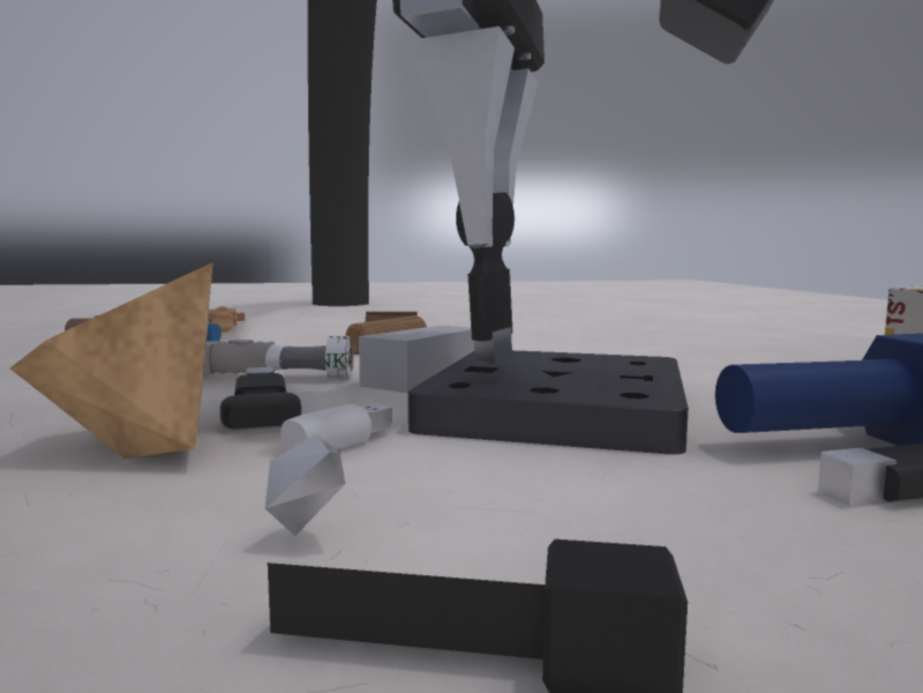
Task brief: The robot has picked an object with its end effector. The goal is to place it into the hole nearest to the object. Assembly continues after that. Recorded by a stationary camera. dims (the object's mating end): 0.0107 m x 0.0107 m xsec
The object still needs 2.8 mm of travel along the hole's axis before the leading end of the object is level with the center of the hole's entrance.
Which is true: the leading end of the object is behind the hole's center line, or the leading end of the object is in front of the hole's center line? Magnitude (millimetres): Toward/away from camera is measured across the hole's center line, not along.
Can't tell exactly from this view: probably between 1.0 mm behind and 12.0 mm behind. A closer look or another angle would help.
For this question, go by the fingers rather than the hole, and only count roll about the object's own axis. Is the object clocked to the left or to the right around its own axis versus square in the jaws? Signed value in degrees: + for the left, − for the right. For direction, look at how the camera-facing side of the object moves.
29
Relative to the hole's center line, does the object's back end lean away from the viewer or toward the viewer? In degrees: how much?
5 degrees toward
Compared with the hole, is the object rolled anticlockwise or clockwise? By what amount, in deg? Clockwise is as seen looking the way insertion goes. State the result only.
29 degrees clockwise
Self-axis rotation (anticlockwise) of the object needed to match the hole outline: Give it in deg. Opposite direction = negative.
29
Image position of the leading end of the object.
x=493, y=359
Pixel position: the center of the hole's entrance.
x=481, y=369
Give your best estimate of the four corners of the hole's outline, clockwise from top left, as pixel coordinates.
x=462, y=371, x=469, y=366, x=499, y=367, x=492, y=373
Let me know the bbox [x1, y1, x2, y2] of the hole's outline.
[462, 366, 499, 373]
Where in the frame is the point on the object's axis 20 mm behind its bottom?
x=491, y=310
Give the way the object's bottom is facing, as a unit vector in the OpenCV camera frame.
[0.07, 0.97, 0.22]
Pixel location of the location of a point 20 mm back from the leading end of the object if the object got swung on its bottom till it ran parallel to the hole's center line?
x=494, y=310
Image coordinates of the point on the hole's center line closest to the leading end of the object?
x=481, y=362
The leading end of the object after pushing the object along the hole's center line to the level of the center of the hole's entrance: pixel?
x=493, y=366
